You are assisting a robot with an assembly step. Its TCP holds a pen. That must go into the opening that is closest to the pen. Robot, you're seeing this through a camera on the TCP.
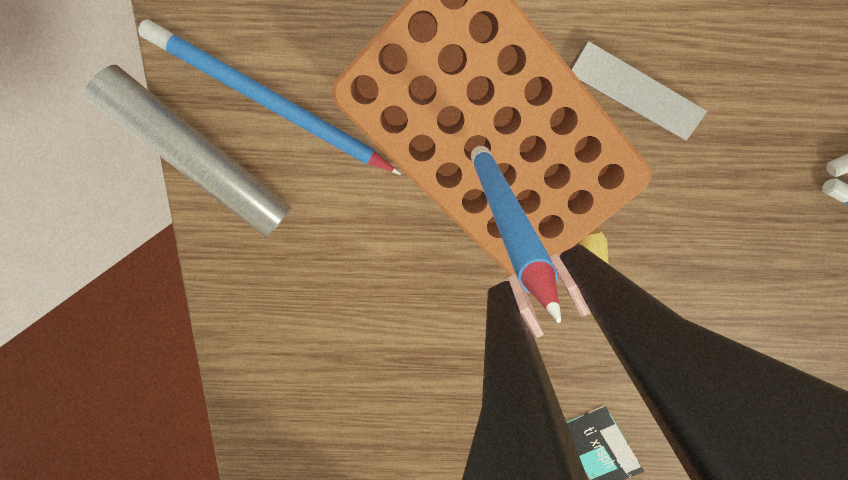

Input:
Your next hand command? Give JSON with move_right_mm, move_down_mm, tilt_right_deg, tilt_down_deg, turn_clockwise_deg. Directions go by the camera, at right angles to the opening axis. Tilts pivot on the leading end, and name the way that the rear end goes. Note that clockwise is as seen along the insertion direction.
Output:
{"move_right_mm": -0.6, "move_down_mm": -1.3, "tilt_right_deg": 0, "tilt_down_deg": 0, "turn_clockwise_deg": 0}
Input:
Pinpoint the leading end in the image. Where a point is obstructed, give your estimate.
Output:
(480, 154)
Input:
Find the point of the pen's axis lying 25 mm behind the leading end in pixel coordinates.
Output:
(486, 168)
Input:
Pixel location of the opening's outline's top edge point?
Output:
(478, 135)
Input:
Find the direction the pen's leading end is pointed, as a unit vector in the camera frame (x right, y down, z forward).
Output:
[0.00, -0.39, 0.92]
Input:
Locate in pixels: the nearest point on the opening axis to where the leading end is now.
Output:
(479, 152)
